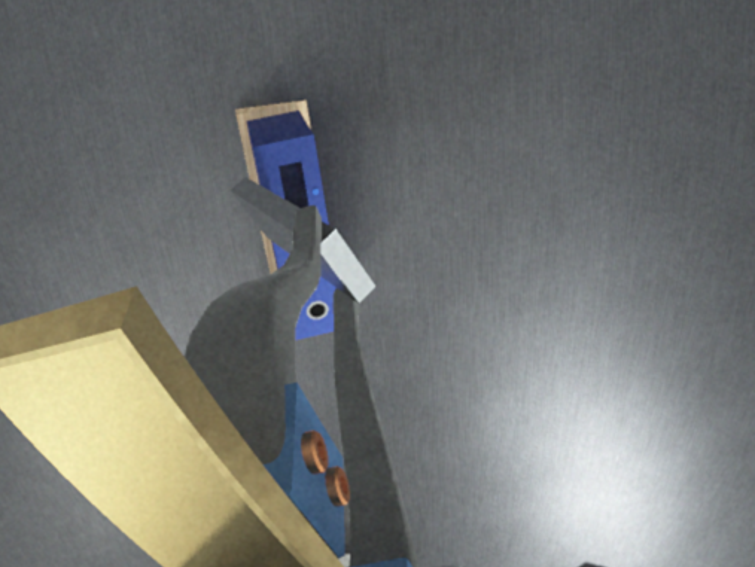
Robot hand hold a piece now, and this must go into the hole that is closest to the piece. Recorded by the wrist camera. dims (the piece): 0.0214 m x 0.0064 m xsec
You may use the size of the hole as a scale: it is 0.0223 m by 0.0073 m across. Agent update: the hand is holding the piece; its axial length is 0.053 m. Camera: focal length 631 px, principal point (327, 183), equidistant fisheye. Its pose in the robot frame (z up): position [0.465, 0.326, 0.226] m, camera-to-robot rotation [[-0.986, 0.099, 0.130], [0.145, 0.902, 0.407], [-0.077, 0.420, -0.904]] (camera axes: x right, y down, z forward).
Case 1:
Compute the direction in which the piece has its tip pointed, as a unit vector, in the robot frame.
[0.59, 0.04, -0.81]

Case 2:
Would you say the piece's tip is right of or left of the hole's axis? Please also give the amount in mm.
13.0 mm left

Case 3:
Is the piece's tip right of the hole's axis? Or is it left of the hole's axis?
Left

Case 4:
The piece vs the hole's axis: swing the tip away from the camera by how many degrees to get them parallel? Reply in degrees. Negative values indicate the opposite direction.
-1

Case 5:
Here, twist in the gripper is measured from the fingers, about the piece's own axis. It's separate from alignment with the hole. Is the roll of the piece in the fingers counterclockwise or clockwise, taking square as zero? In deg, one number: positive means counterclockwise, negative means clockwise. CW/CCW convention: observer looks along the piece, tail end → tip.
10

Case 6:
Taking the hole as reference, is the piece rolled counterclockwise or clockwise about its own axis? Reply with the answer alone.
Counterclockwise

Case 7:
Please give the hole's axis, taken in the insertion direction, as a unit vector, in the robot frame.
[0.28, 0.00, -0.96]

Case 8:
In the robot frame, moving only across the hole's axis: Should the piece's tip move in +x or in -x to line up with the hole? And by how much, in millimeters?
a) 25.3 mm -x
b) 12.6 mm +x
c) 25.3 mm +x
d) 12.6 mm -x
d

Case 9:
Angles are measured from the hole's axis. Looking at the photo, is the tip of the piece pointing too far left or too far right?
It's pointing too far left.

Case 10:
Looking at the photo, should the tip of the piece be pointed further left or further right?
It should be pointed further right.

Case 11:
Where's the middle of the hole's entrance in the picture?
(295, 195)

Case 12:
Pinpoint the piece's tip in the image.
(256, 207)

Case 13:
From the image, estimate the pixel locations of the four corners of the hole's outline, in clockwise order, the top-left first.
(278, 166), (301, 161), (312, 224), (290, 228)

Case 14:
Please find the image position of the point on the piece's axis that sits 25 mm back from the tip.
(293, 232)

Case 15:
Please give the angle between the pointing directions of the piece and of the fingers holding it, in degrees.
33

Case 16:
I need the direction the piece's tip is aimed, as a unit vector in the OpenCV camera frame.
[-0.51, -0.24, 0.83]

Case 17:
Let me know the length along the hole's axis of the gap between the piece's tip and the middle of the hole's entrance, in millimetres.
2.4

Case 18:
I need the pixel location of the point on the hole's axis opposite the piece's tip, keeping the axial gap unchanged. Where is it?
(297, 198)

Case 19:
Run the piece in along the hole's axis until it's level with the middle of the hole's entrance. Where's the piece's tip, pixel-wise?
(255, 204)

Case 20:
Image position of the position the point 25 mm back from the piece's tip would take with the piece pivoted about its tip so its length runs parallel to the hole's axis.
(265, 244)
